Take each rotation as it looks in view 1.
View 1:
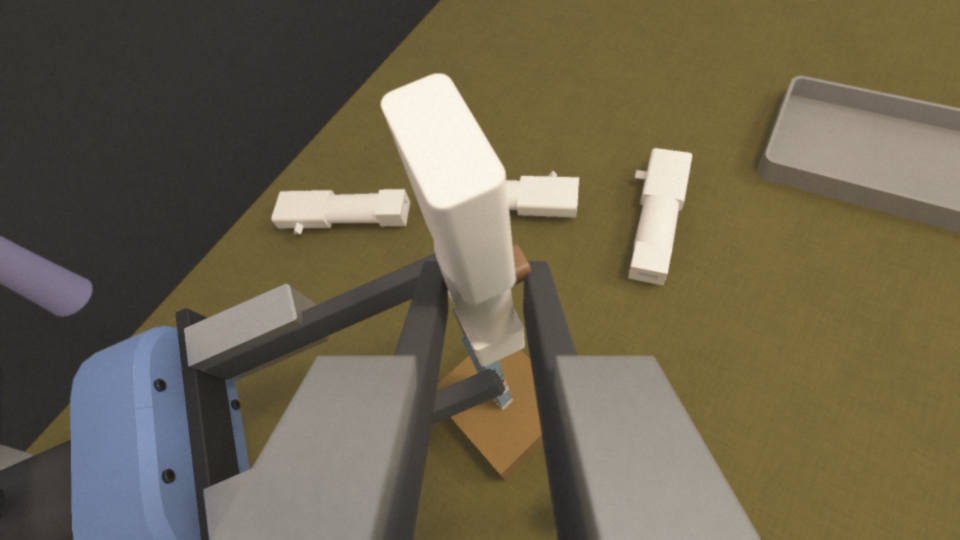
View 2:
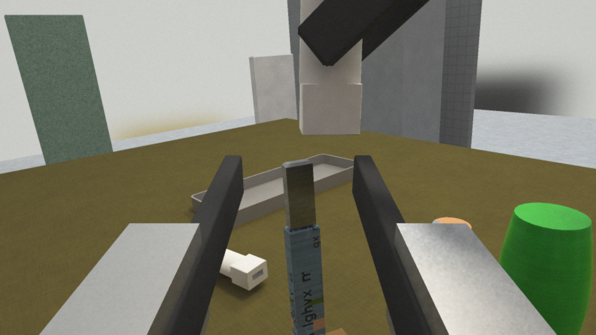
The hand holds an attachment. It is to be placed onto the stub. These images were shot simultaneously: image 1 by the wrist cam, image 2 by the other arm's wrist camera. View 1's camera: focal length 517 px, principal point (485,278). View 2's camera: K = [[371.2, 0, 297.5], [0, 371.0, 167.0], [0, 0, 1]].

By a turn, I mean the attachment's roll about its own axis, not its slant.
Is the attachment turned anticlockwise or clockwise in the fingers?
Anticlockwise
